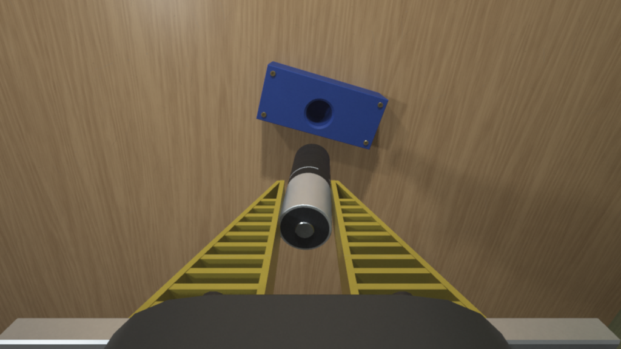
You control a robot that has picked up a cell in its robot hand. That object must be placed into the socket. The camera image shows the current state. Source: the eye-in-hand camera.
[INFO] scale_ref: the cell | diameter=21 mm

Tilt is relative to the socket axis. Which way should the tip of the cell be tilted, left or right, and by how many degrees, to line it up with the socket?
Left, 3 degrees

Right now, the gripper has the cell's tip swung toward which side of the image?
Right

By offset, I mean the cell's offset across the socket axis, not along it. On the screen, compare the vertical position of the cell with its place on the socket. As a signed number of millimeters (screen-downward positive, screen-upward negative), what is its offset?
+8.3 mm

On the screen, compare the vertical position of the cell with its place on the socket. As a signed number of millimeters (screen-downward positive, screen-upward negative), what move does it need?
-8.3 mm

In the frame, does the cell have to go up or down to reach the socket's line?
It has to go up in the frame.

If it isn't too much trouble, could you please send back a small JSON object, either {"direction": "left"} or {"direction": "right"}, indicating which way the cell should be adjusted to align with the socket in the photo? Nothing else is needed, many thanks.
{"direction": "right"}

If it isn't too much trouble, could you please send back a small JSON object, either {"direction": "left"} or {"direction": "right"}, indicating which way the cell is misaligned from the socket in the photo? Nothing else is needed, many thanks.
{"direction": "left"}
